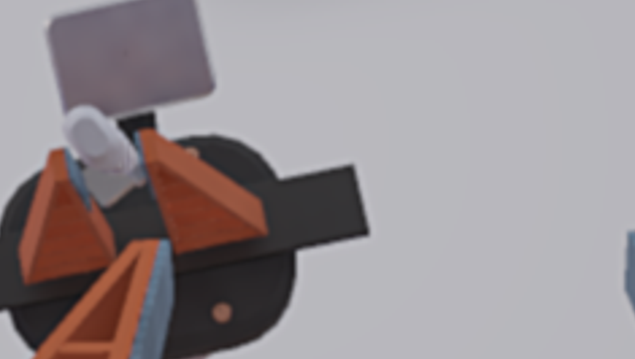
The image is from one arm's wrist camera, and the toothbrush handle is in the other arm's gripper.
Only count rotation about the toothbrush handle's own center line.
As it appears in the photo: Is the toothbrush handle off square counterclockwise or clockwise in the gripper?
Counterclockwise
